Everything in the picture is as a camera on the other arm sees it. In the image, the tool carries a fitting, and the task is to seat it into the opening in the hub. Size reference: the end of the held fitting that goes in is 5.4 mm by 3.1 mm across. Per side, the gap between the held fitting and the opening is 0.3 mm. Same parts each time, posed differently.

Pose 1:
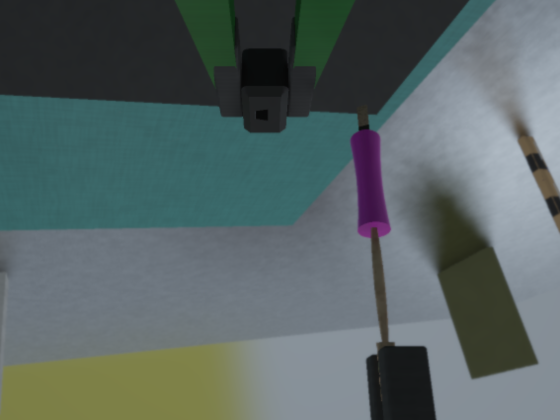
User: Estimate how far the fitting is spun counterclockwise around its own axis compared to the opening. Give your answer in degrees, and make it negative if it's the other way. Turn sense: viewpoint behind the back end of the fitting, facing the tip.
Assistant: 13
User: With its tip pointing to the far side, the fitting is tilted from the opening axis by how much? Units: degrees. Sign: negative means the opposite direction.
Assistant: 0

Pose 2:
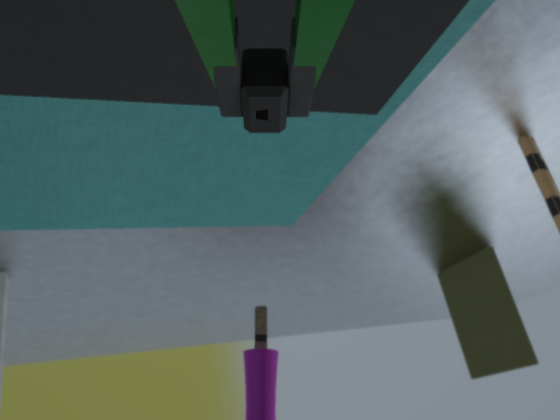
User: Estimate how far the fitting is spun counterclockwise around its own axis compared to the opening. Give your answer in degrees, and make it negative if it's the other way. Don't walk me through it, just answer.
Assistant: 0
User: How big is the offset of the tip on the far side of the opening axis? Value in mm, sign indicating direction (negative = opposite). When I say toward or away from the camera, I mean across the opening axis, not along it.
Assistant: 0.0
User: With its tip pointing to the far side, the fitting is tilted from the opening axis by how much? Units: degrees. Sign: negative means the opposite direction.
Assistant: 0

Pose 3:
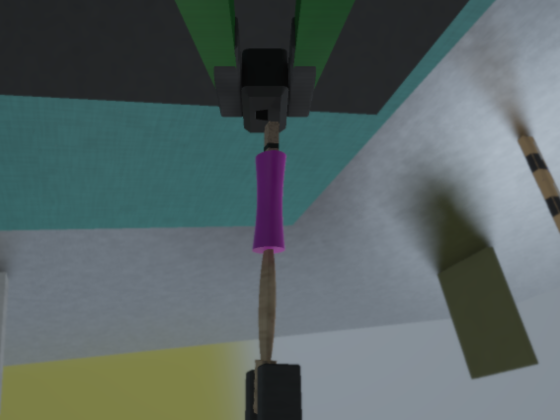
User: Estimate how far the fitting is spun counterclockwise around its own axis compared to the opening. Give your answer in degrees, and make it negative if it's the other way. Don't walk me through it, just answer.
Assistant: -20
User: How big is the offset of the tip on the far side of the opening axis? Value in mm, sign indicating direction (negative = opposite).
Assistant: -0.1
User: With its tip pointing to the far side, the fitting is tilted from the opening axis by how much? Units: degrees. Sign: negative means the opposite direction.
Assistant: -8
